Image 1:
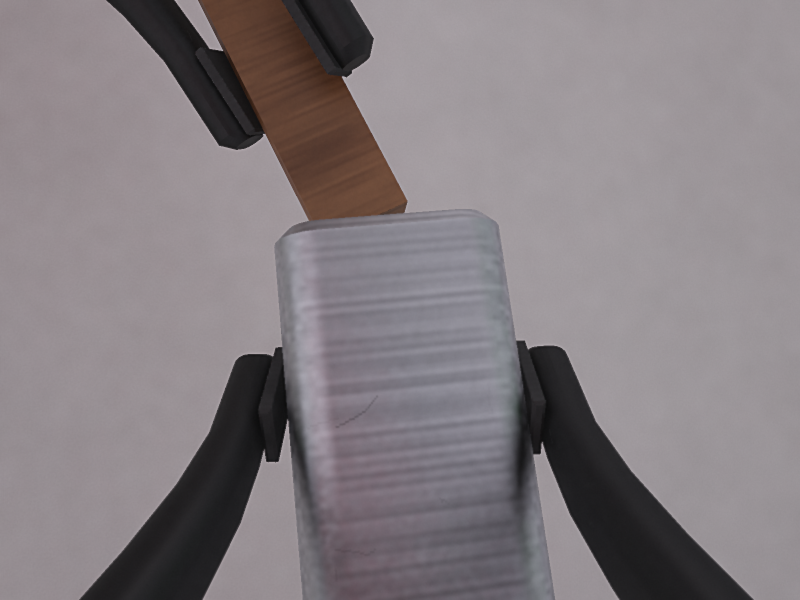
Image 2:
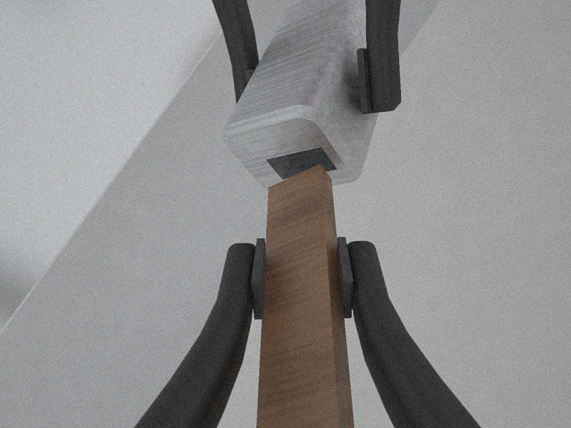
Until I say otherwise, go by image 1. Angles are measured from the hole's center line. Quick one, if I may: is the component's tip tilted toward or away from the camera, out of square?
Away

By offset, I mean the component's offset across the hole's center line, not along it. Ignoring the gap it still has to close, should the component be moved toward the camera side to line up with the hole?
Yes

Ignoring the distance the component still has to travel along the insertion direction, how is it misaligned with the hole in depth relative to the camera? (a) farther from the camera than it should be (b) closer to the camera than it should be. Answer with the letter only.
a

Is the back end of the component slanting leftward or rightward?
It slants leftward.

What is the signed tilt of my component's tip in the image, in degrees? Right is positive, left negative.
20°
